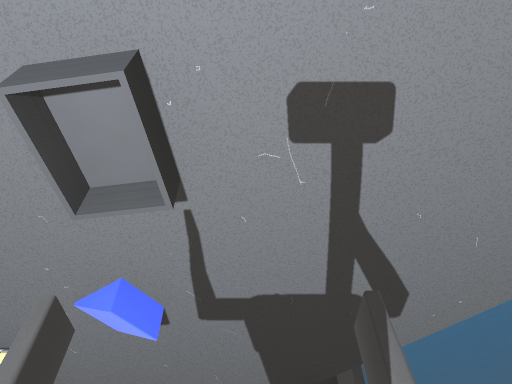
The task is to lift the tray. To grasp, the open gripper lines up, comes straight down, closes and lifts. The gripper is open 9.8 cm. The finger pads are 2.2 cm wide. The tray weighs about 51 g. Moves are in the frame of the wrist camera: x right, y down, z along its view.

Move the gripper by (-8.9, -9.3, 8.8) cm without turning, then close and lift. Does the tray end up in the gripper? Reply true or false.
true
